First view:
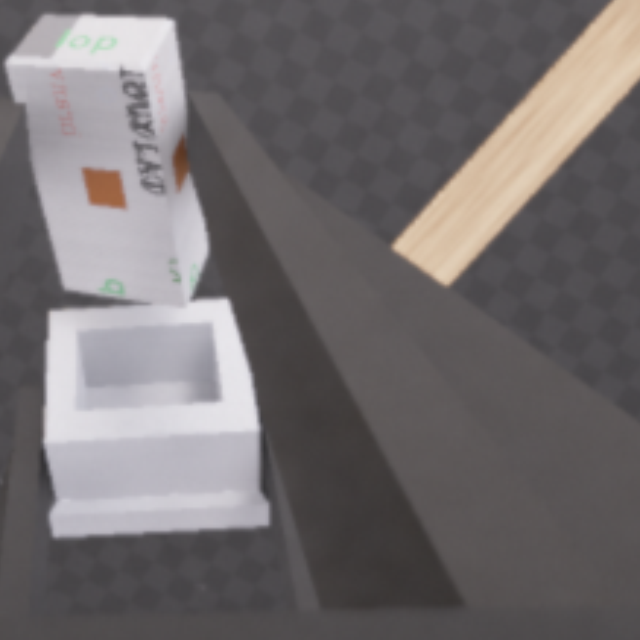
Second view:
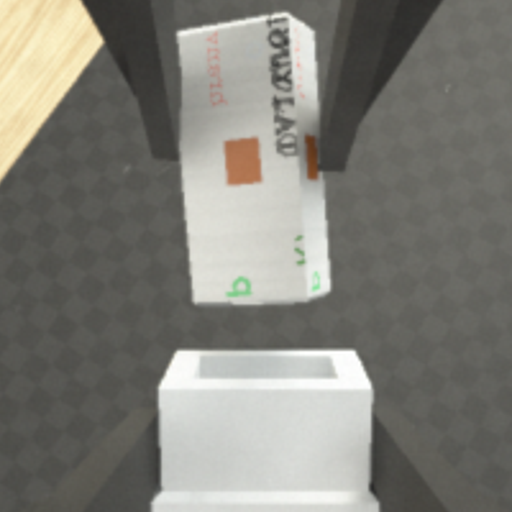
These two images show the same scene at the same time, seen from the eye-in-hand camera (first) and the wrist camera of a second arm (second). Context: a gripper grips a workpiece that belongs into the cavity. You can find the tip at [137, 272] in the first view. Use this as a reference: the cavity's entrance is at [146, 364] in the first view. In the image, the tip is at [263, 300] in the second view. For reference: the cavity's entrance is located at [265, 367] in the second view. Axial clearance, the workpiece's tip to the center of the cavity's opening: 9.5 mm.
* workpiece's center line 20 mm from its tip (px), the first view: [118, 180]
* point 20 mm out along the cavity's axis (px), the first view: [138, 282]
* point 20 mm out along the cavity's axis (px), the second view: [265, 248]
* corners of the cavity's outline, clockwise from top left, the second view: [199, 356], [331, 356], [338, 378], [192, 378]
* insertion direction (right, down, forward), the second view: [0.00, 0.97, 0.24]
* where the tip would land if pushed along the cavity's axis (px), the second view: [263, 351]
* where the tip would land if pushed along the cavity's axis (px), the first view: [141, 309]
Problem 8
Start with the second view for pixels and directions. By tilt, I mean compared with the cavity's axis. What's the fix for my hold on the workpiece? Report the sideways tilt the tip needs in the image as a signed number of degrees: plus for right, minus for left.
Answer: -4°
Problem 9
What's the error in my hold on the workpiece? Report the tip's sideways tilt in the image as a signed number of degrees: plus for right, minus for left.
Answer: 4°
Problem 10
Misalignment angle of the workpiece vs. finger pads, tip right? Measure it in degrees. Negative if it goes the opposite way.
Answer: +8
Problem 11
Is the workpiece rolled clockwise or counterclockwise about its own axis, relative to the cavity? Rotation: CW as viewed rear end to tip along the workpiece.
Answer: clockwise
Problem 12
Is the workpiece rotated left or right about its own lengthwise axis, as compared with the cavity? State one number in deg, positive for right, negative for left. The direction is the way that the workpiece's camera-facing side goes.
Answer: -21
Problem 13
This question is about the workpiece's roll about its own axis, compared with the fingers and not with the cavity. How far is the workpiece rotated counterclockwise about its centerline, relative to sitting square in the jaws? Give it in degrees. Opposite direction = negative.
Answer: -21
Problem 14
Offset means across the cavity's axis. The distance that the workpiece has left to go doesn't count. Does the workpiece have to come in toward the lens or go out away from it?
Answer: in
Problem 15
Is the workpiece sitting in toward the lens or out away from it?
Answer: out
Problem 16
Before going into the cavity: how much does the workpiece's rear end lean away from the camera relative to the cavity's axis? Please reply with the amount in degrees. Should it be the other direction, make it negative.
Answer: +4
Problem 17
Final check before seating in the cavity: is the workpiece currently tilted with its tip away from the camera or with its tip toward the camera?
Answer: It is tilted with its tip 4° toward the camera.
